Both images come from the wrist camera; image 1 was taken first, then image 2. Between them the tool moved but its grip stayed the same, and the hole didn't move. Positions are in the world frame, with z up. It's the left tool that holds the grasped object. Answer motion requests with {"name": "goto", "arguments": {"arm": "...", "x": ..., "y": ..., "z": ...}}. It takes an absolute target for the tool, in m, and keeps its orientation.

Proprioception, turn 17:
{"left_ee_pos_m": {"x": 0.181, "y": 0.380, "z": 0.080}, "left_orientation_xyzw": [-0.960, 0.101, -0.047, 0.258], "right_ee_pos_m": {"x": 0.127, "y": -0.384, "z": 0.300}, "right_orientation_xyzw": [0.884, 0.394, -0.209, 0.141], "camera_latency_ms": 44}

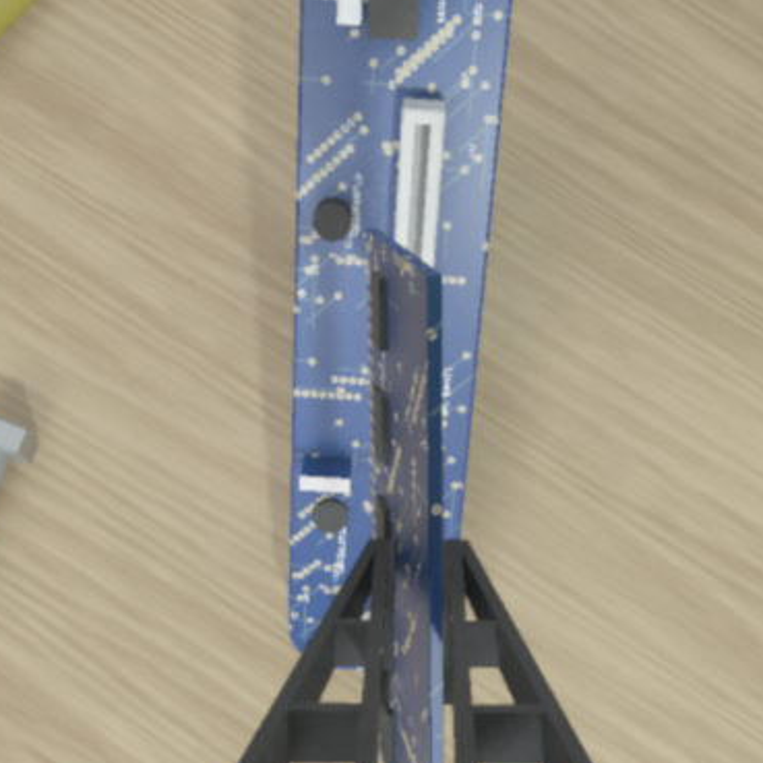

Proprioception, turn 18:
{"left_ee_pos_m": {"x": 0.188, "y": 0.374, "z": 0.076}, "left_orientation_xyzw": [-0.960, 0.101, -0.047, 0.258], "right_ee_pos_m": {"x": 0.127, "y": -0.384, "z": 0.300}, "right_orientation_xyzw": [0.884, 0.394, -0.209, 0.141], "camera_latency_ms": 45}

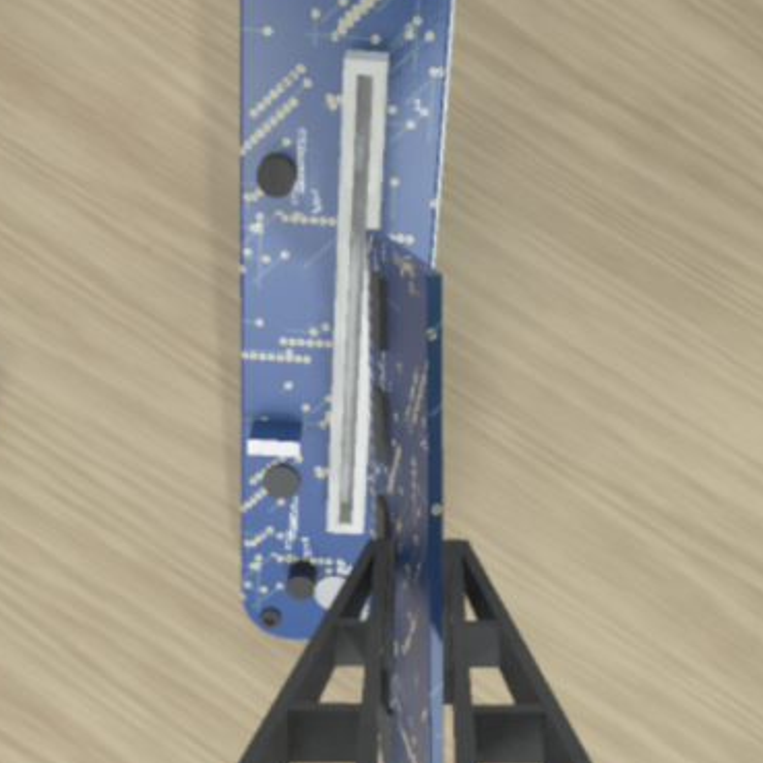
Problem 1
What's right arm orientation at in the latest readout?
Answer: [0.884, 0.394, -0.209, 0.141]
